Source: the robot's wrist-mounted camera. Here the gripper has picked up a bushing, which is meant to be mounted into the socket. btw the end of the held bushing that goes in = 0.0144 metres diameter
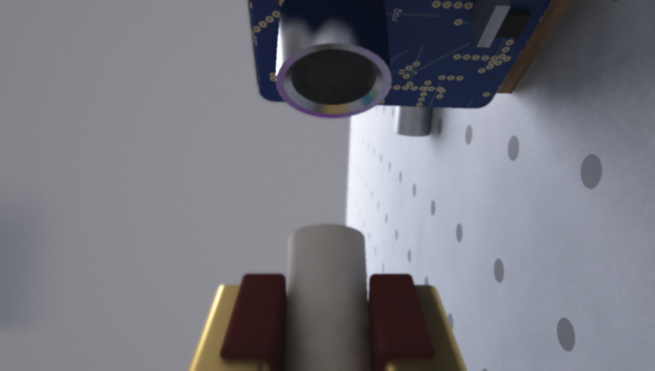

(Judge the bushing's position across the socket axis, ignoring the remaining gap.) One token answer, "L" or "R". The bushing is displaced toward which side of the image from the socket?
L
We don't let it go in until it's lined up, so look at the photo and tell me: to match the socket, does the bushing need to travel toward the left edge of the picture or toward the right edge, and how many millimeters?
Toward the right edge, 1.4 mm
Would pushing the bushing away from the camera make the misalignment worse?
Yes
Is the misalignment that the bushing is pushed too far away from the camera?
Yes
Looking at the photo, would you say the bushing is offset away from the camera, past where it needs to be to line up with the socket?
Yes
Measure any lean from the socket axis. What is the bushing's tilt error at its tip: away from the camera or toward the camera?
The tip is off by 3° away from the camera.
